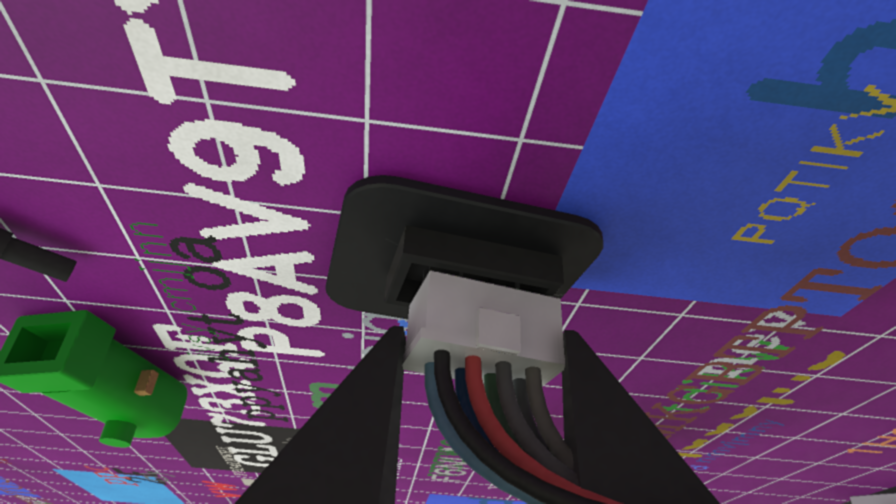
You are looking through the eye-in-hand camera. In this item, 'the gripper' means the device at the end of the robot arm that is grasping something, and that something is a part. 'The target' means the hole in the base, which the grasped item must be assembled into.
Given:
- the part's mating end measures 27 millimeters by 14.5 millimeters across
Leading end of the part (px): (483, 301)
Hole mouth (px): (470, 294)
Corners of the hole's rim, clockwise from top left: (411, 262), (549, 288), (521, 322), (395, 300)
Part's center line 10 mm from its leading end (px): (482, 346)
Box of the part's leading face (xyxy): [409, 269, 560, 328]
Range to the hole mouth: 12.3 cm
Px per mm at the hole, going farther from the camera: 2.5
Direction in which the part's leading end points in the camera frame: [0.05, -0.82, 0.56]
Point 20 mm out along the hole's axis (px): (467, 389)
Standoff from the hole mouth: 1 mm
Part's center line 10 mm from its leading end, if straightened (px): (482, 346)
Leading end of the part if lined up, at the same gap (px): (470, 298)
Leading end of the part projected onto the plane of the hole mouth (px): (483, 297)
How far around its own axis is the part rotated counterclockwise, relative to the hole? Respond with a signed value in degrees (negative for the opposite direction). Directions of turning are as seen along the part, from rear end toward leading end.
-3
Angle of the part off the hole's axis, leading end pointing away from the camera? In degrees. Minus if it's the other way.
0
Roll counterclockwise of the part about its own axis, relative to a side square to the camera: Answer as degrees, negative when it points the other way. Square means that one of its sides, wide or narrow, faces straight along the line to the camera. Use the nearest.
-21
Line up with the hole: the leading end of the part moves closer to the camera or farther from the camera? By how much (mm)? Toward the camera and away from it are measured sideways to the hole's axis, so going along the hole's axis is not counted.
Closer, 1 mm
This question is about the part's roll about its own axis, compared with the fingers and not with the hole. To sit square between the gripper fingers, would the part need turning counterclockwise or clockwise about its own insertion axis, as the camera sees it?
Counterclockwise
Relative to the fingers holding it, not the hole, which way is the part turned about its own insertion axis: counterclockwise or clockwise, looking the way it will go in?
Clockwise
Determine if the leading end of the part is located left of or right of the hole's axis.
Right
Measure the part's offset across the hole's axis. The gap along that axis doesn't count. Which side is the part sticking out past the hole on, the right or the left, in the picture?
right
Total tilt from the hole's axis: 0°
